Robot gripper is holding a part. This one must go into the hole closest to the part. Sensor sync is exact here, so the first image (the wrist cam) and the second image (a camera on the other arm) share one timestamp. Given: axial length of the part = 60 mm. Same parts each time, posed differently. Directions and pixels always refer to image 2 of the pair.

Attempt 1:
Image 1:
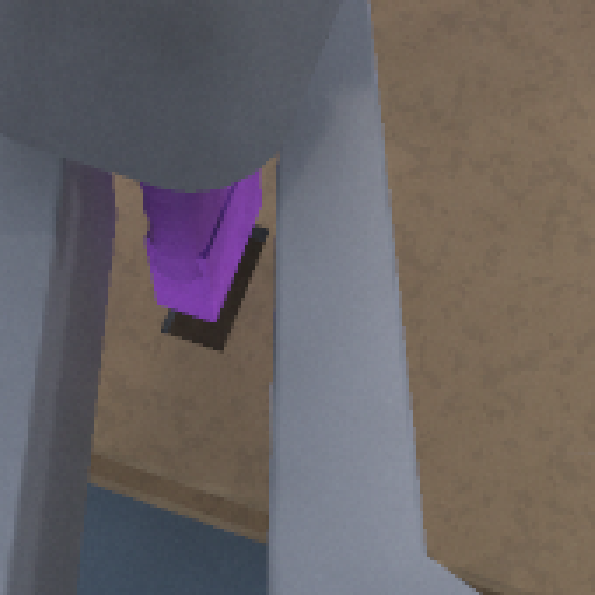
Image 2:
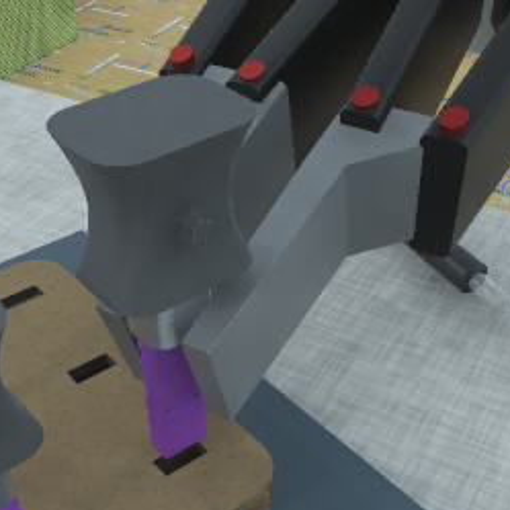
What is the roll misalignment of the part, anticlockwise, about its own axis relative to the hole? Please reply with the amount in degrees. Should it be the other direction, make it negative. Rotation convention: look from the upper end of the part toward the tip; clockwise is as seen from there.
0
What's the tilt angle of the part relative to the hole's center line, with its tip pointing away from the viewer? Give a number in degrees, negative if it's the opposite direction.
0
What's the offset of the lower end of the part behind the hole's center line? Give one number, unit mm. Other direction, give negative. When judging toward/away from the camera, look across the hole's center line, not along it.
-0.1
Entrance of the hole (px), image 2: (180,456)

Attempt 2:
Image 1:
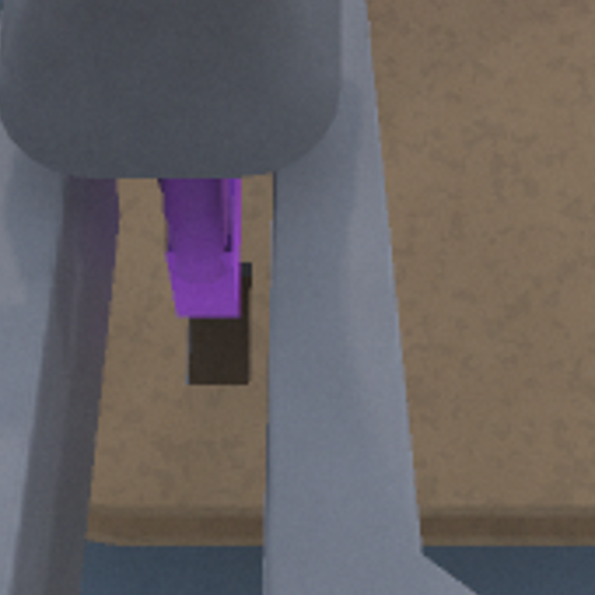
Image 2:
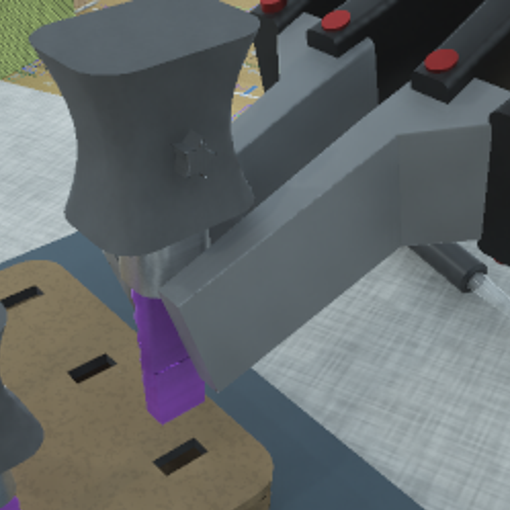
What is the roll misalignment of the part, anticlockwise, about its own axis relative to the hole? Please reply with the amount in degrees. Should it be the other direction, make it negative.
0
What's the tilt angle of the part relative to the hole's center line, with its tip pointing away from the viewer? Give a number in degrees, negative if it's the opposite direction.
0
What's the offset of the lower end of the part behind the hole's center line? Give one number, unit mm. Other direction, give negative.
0.0
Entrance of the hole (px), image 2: (180,456)
